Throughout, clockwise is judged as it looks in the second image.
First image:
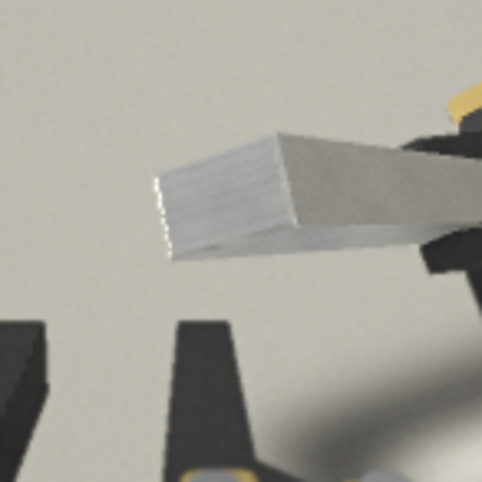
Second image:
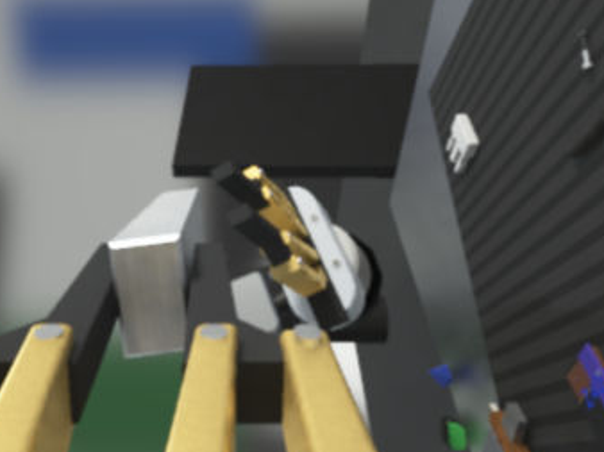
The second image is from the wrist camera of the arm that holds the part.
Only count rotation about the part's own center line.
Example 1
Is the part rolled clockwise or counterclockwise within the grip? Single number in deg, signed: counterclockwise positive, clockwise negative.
+7
